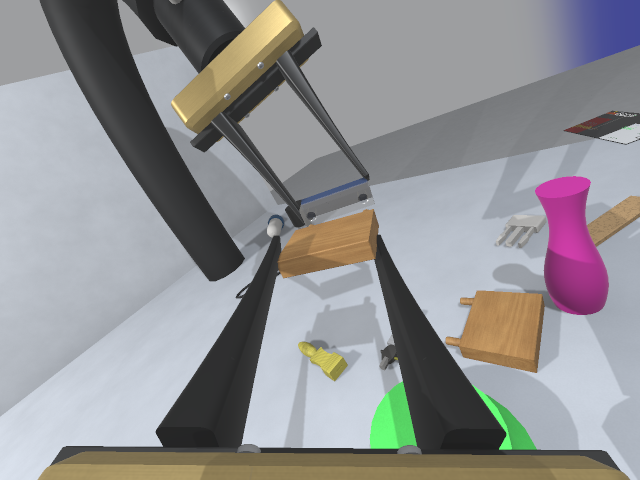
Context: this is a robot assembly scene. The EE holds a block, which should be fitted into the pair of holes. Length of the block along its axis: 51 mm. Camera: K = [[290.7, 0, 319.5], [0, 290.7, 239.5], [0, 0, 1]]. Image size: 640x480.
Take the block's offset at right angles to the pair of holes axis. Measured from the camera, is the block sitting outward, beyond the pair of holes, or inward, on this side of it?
Outward

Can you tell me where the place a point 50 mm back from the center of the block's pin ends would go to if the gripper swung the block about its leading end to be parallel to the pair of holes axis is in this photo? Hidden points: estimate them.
(342, 262)

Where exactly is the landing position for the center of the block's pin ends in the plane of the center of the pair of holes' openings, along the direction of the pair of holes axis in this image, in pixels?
(337, 211)

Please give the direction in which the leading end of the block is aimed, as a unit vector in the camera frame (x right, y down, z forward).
[0.22, -0.47, 0.86]

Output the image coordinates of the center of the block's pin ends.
(338, 220)

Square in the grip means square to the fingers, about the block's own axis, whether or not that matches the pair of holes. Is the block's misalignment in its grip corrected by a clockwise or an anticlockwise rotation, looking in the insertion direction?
Clockwise

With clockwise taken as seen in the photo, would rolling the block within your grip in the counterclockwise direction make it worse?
Yes

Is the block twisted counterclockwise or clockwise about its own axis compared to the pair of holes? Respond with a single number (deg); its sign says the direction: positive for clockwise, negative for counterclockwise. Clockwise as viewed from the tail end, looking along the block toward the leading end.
-1

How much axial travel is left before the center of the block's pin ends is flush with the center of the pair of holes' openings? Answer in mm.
15.6 mm

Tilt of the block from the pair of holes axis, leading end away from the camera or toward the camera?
away

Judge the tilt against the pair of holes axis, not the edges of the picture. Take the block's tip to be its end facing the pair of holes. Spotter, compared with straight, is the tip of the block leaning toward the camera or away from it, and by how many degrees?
Away from the camera, 2°

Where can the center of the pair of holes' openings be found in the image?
(336, 207)

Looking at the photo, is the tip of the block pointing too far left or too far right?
It's pointing too far right.

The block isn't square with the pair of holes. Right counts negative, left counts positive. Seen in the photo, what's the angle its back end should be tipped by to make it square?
-11°

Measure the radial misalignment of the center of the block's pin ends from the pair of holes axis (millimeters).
2.6 mm
